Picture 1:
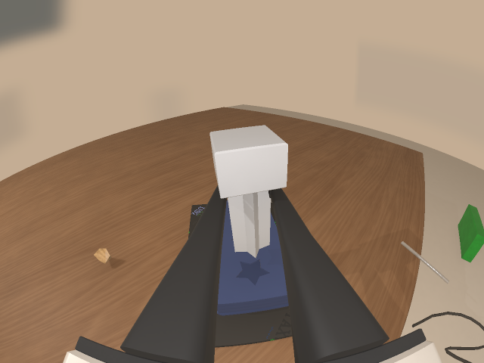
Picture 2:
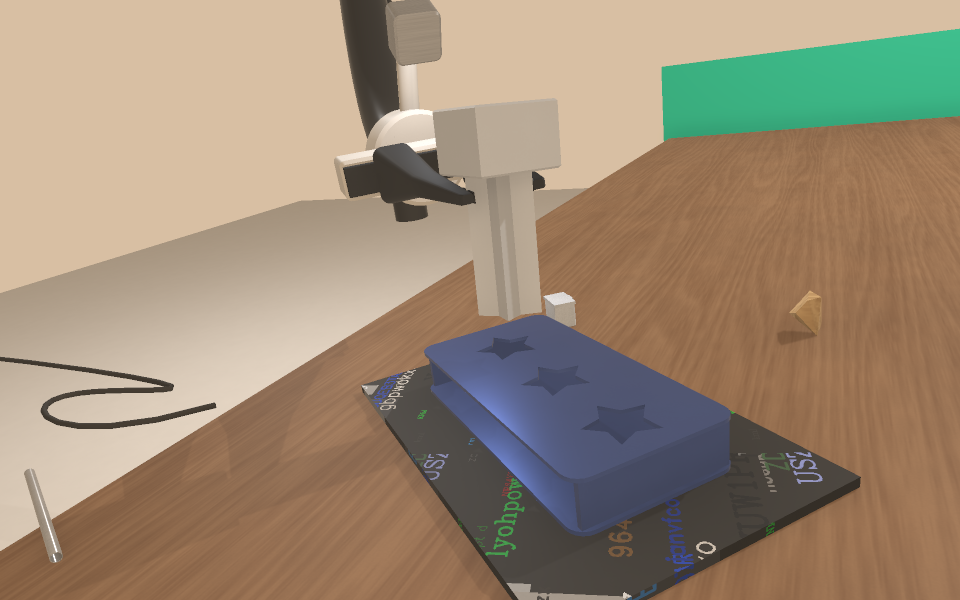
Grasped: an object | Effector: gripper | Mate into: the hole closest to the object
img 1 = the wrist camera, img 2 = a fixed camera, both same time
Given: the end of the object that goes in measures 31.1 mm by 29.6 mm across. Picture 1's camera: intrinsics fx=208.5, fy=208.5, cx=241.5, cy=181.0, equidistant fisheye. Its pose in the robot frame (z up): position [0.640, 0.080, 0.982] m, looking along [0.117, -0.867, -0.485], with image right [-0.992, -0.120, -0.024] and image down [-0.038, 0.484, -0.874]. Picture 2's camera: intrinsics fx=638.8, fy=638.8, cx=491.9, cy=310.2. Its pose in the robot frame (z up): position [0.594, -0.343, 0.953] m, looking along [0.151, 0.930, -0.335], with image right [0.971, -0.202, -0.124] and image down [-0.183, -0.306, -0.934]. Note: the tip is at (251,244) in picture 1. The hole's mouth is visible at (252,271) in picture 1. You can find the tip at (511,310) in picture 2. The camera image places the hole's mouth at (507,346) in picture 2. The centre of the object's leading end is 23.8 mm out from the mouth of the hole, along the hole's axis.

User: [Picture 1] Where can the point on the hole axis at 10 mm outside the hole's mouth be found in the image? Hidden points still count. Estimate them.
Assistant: (252,264)
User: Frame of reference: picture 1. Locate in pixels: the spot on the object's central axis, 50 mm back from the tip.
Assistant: (248,199)
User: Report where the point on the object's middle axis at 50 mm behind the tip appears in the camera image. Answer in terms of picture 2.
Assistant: (502,210)
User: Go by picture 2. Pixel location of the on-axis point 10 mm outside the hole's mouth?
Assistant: (504,329)
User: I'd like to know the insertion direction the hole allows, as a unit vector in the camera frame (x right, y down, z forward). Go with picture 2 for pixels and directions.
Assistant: [0.12, 0.93, 0.33]
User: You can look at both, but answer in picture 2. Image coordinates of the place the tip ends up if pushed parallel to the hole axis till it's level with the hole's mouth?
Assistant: (516,354)
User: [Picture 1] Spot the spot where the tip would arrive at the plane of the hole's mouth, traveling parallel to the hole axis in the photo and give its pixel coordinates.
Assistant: (251,261)
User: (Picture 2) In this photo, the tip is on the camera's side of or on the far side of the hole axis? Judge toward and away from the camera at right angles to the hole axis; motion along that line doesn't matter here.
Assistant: Camera's side
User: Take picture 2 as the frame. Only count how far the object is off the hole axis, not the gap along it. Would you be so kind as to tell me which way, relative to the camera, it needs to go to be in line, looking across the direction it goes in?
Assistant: Away from the camera
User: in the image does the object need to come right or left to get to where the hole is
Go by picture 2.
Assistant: left
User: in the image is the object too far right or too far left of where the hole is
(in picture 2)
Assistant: too far right
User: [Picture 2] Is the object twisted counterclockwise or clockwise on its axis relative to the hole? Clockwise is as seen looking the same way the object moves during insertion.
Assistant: Counterclockwise
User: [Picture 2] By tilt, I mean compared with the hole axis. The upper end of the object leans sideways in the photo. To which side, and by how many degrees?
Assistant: Right, 2°
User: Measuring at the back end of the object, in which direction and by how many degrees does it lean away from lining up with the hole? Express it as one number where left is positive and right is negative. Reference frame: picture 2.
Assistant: -2°
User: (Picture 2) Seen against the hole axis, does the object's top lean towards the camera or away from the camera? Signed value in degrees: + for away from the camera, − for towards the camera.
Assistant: +2
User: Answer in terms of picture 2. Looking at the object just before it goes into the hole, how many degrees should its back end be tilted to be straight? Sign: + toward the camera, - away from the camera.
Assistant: +2°
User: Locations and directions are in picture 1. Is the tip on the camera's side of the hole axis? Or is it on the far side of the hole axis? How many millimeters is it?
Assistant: Far side, 12.2 mm
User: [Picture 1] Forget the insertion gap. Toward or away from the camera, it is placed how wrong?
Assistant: Too far away from the camera
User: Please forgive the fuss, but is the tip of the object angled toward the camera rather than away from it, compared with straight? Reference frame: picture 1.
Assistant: No
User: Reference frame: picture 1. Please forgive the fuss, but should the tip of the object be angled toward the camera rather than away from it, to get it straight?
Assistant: Yes
